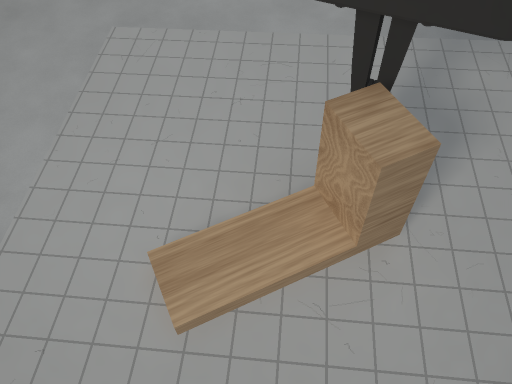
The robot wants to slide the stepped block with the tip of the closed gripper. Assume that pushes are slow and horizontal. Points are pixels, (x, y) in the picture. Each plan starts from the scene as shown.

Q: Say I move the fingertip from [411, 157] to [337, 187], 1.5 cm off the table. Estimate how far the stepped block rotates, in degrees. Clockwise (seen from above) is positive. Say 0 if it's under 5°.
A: -22

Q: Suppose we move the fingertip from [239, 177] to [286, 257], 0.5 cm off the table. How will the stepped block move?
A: It slides, and turns counterclockwise by about 40° (seen from above).

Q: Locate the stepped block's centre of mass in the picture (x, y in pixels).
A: [329, 199]

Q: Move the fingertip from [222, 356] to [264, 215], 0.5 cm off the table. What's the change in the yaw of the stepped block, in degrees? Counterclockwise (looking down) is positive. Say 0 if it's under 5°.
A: -47

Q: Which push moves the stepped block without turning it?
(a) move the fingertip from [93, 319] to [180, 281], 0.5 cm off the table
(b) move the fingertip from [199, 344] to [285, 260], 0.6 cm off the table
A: (a)

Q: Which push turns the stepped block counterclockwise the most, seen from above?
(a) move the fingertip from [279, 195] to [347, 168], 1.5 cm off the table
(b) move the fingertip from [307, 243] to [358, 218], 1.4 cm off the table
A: (b)

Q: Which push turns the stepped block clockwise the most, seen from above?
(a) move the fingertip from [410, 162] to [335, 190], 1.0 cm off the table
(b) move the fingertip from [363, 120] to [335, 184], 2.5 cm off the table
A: (b)
